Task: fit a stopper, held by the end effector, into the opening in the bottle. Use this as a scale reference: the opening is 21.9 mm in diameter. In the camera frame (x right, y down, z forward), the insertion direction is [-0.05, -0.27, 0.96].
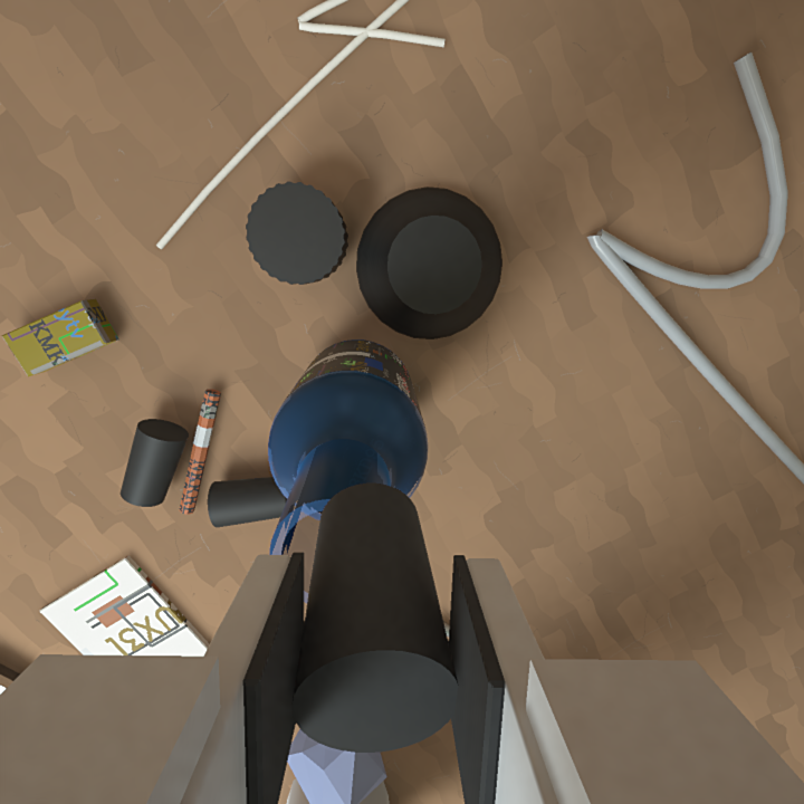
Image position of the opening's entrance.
[332, 555]
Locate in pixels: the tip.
[369, 523]
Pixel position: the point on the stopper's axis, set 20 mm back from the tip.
[373, 604]
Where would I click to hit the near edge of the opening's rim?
[336, 510]
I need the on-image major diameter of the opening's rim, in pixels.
101
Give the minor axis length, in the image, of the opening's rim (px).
88
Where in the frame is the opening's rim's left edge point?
[281, 551]
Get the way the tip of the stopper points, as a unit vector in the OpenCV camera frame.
[-0.09, -0.45, 0.89]
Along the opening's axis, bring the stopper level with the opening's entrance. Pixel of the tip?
[370, 510]
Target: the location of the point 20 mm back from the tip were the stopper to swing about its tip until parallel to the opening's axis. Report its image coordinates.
[367, 585]
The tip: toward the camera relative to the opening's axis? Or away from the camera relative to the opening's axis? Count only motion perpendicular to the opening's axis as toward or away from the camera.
Toward
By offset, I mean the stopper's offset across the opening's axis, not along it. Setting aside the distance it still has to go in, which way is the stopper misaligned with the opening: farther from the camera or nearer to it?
Nearer
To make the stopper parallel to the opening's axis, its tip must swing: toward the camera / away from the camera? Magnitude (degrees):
11 deg away
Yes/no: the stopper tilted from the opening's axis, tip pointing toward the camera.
Yes
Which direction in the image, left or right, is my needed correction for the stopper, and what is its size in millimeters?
Left, 7.1 mm
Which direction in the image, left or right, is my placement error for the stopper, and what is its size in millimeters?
Right, 7.1 mm
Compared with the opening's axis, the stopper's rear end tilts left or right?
Right
